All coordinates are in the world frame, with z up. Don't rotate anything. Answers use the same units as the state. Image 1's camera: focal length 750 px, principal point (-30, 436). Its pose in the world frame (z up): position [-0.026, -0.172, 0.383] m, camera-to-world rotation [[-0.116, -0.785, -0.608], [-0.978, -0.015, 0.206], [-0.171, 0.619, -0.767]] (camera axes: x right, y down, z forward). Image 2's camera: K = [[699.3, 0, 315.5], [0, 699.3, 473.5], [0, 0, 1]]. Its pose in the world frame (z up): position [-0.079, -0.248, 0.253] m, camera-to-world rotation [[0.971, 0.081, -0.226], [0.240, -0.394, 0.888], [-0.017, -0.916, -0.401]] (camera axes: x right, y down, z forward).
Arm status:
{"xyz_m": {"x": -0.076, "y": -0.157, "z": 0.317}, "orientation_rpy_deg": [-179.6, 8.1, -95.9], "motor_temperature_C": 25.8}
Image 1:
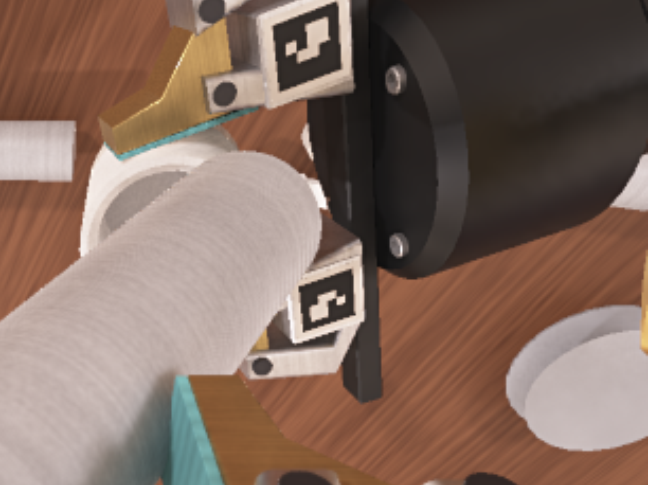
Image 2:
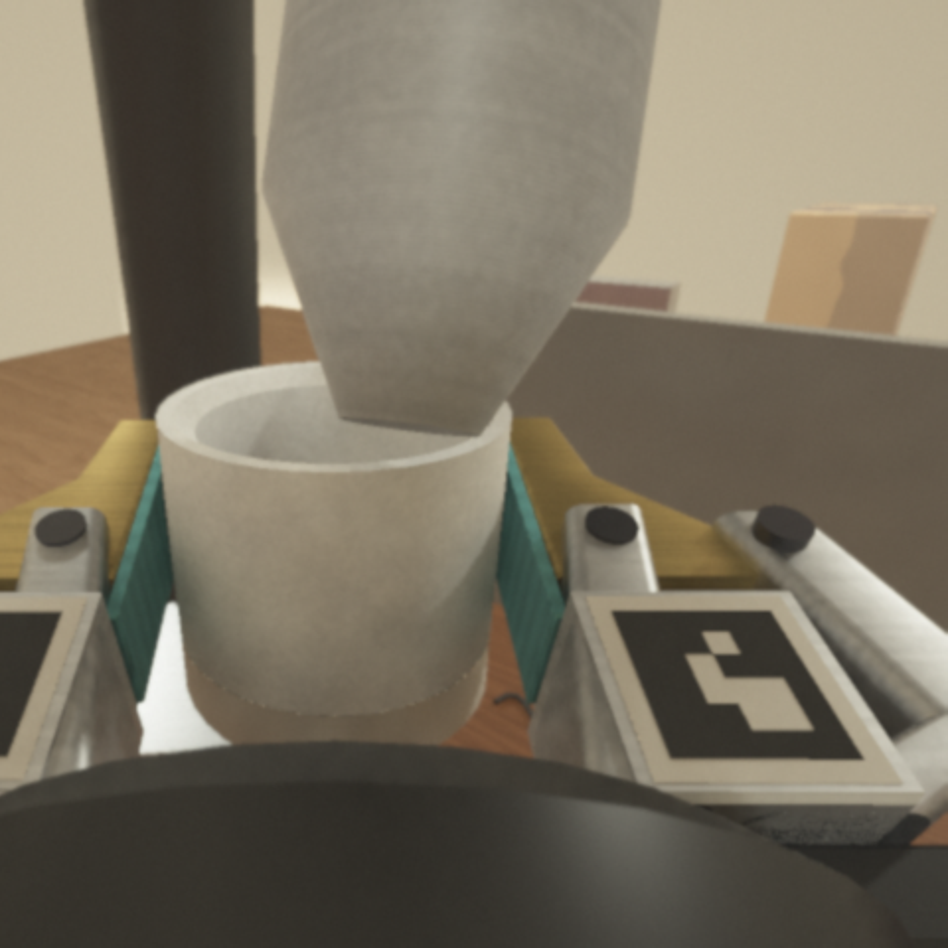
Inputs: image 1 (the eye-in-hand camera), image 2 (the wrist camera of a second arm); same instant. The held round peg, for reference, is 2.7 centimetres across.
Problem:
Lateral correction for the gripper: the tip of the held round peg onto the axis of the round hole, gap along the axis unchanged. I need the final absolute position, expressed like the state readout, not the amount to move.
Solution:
{"x": -0.086, "y": -0.139, "z": 0.317}
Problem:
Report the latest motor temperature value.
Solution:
25.8 C
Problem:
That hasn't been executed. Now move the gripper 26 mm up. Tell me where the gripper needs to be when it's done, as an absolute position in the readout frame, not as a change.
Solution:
{"x": -0.076, "y": -0.157, "z": 0.343}
